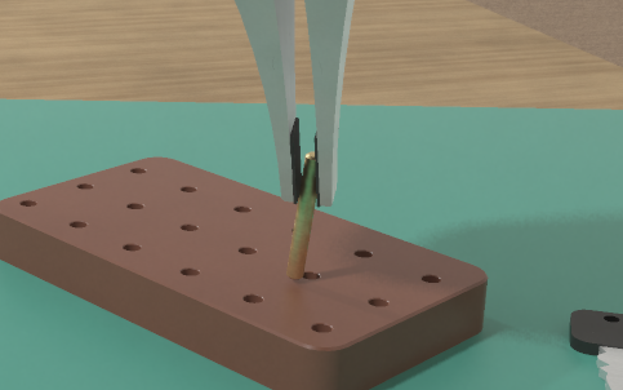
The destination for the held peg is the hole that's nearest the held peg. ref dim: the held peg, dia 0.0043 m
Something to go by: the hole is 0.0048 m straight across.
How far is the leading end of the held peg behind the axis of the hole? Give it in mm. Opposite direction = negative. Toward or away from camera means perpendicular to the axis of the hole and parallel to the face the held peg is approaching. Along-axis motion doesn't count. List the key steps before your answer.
Tip at [294, 276], hole at [310, 275]
Gap along the axis ≈ 1.3 mm
Pushed straight in, it lands at [294, 281]
Its miss has a component of 7.4 px toward the viewer
Scale that way ≈ 1.59 px/mm
Offset = 7.4 / 1.59 = 4.7 mm
Answer: -4.7
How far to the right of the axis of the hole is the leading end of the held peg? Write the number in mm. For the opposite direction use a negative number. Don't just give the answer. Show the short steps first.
Tip at [294, 276], hole at [310, 275]
Gap along the axis ≈ 1.3 mm
Pushed straight in, it lands at [294, 281]
Its miss has a component of 15.8 px to the left
Scale that way ≈ 4.03 px/mm
Offset = 15.8 / 4.03 = 3.9 mm
Answer: -3.9
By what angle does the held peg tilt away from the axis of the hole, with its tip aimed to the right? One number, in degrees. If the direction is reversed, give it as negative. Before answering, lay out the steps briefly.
Tip at [294, 276]
30 mm back along its center line: [312, 167]
If it were straight, that would be at [301, 162]
The difference has a component of 11.7 px to the right
At about 4.18 px/mm, that's 11.7 / 4.18 = 2.8 mm
Its upper end leans asin(2.8 / 30) = 5° that way, so its tip points to the left
Answer: -5
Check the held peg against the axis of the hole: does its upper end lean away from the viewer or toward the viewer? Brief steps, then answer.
If it were straight, the held peg would be seen about 67° from end-on
It's seen about 62° from end-on
Its upper end leans 67 - 62 = 5° toward the viewer, so its tip points away from the viewer
Answer: toward
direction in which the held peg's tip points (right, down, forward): [-0.10, 0.91, 0.40]
